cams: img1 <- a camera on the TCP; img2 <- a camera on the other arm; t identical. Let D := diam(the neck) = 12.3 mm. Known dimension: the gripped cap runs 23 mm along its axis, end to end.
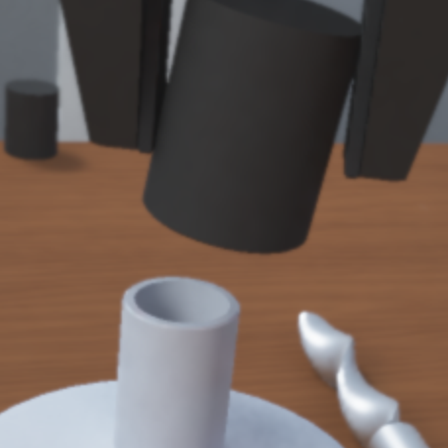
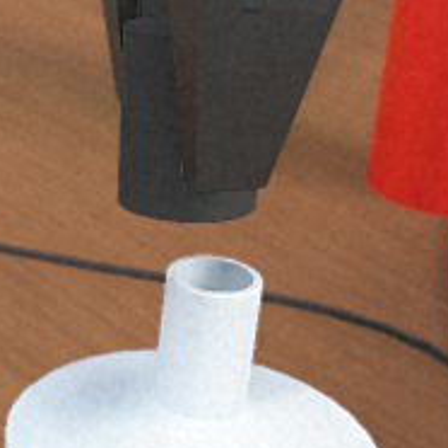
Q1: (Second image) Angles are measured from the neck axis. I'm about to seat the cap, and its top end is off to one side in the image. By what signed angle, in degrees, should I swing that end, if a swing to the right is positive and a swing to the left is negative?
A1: 4.1°
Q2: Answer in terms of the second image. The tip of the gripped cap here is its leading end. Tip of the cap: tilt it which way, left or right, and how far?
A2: 4.1° to the left
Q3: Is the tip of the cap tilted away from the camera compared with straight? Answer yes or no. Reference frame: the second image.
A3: no
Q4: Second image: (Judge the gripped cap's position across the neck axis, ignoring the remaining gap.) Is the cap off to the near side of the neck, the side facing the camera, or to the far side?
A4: far
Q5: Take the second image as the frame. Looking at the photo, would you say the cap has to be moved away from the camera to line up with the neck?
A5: No
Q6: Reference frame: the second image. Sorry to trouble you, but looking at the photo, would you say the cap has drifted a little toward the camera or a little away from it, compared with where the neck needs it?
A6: away
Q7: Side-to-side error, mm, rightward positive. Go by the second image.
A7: -4.7 mm
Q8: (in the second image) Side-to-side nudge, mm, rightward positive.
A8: 4.7 mm
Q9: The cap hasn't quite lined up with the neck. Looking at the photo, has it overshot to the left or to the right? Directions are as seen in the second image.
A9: It has overshot to the left.
